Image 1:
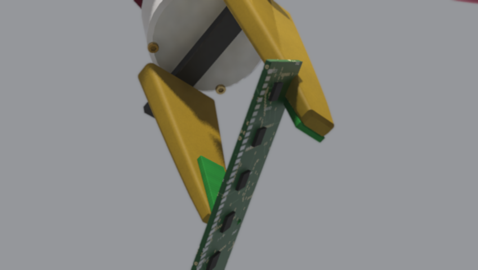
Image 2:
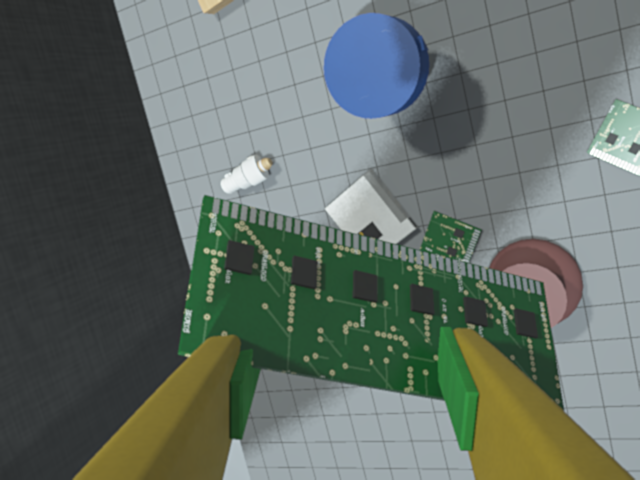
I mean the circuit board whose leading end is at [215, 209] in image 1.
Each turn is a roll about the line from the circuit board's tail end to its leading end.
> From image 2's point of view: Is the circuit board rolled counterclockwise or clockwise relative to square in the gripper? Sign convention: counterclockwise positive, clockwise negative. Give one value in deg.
-23
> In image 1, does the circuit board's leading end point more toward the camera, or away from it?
Toward
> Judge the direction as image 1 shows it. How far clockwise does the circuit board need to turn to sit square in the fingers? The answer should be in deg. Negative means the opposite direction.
23
